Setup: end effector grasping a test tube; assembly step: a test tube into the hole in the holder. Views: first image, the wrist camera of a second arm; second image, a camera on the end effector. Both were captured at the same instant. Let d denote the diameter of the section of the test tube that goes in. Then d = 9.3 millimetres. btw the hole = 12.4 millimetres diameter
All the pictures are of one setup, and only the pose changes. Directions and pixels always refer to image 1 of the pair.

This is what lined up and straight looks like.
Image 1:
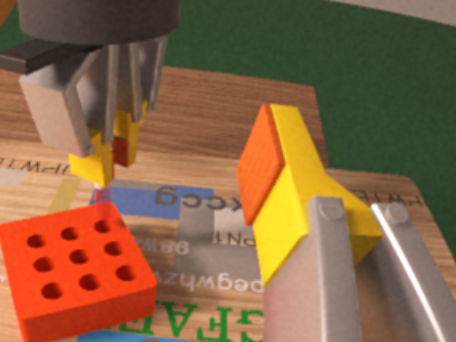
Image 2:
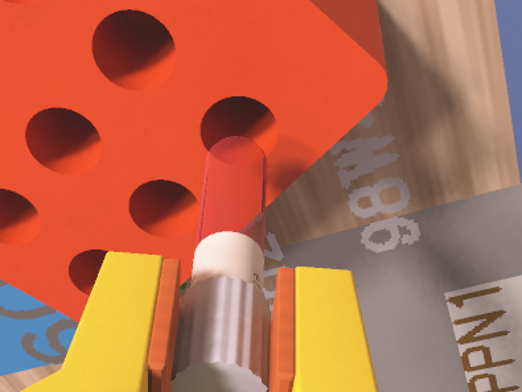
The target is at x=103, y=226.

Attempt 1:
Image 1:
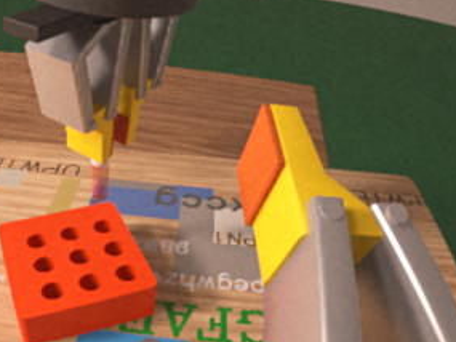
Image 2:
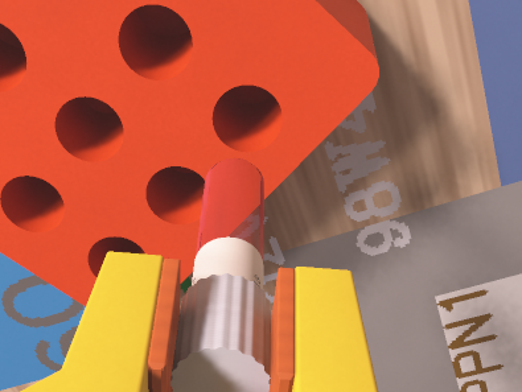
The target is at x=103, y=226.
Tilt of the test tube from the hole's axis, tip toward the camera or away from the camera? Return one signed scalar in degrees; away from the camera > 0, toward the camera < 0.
0
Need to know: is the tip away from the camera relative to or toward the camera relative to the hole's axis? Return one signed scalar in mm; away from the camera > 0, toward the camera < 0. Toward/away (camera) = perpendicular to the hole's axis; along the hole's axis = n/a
-0.8
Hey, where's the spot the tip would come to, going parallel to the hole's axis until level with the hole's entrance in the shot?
x=101, y=227

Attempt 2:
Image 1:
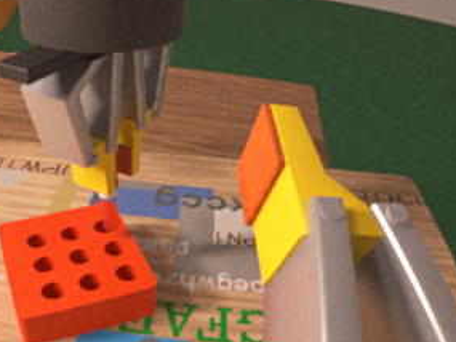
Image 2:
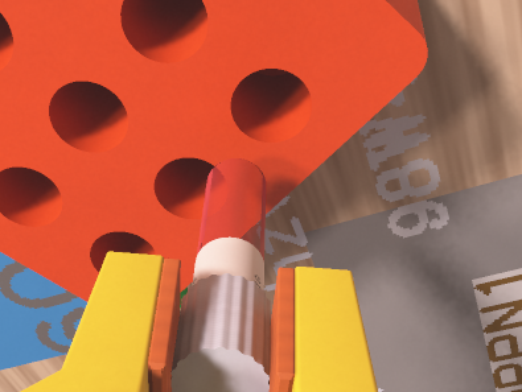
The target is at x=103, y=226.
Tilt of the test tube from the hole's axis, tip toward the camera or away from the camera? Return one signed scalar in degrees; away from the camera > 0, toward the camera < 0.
-4
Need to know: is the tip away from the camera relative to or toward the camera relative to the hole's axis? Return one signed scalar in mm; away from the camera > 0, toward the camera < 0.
-9.0
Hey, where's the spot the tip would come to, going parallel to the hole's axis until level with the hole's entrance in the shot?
x=112, y=236

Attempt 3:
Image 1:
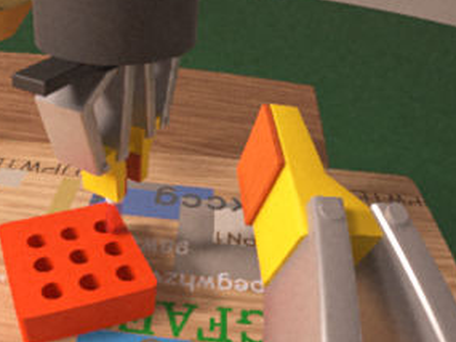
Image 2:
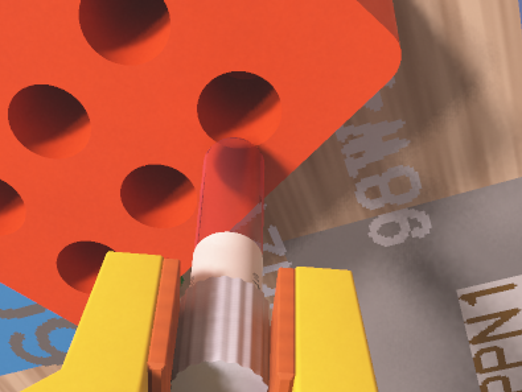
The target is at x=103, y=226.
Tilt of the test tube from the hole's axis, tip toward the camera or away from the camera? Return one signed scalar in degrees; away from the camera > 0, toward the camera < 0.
0
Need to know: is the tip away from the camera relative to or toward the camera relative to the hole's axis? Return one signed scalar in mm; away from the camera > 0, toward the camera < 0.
-4.8
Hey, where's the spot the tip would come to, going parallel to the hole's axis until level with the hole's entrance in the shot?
x=114, y=231

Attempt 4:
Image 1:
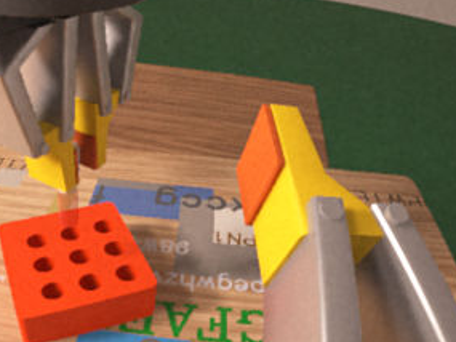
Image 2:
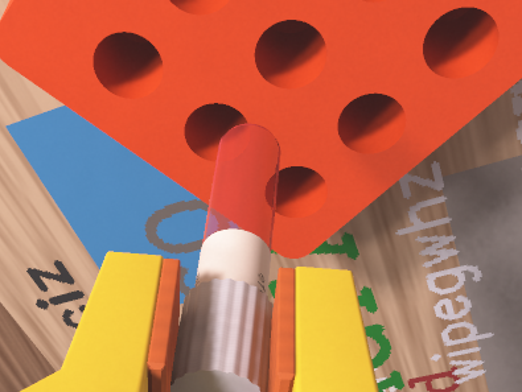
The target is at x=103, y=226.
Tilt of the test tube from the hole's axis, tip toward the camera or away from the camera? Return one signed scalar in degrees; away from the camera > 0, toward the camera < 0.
5
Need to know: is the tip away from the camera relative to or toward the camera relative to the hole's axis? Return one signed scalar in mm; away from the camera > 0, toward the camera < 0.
-28.8
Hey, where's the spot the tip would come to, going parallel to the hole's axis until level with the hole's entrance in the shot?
x=72, y=262

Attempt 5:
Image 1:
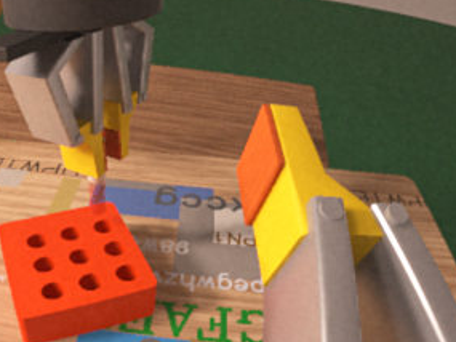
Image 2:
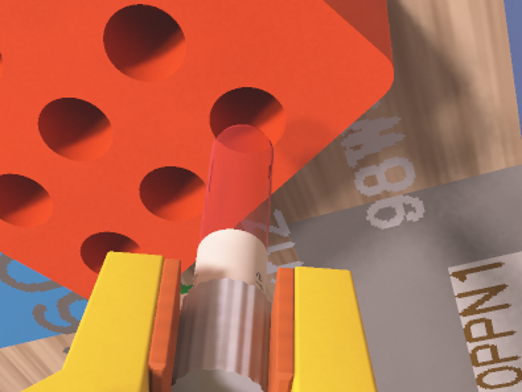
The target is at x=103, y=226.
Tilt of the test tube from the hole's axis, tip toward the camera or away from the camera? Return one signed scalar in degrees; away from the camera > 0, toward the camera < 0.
1
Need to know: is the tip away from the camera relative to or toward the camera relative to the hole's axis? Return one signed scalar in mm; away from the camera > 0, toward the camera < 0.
1.6
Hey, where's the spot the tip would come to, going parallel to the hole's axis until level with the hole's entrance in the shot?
x=98, y=224
